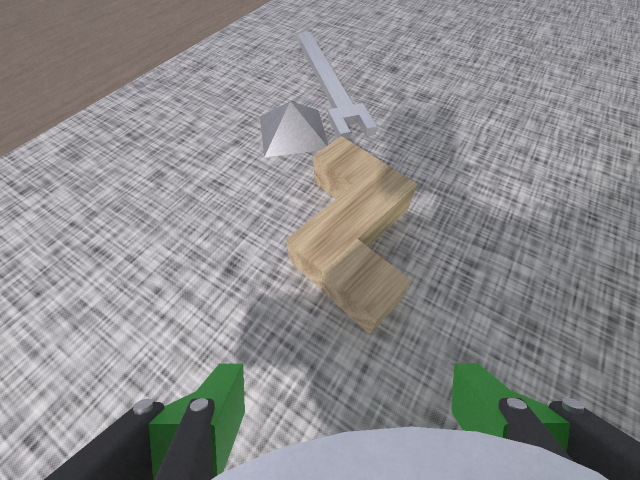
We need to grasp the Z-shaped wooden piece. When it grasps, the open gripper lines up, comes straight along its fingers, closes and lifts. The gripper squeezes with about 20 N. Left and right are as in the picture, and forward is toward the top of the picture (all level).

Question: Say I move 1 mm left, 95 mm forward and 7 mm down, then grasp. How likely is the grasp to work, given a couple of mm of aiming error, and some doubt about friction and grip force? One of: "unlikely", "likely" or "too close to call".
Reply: unlikely
